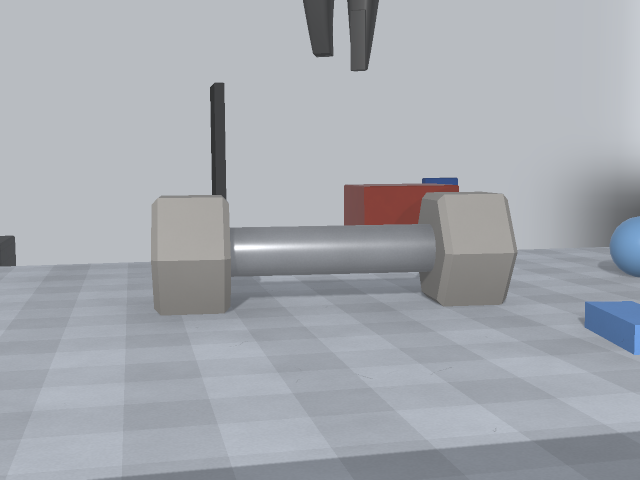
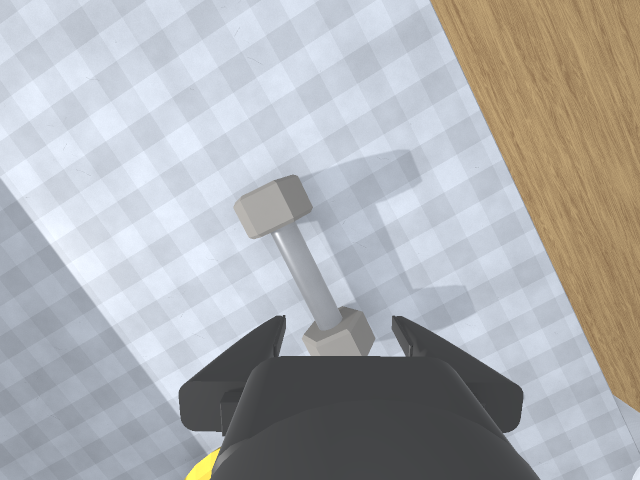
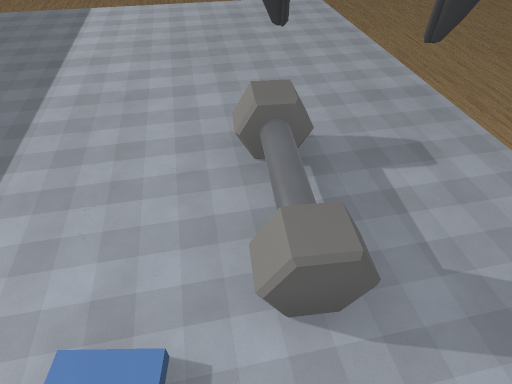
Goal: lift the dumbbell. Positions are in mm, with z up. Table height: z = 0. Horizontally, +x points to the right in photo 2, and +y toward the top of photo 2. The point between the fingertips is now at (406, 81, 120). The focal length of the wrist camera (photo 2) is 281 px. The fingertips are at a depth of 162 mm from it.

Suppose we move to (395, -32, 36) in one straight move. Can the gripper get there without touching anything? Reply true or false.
true

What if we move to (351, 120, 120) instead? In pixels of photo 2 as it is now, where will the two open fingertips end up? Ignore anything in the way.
(184, 255) and (294, 255)

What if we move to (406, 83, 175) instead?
(267, 382) and (427, 383)

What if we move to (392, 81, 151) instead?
(246, 351) and (377, 352)

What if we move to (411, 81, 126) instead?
(293, 326) and (403, 327)
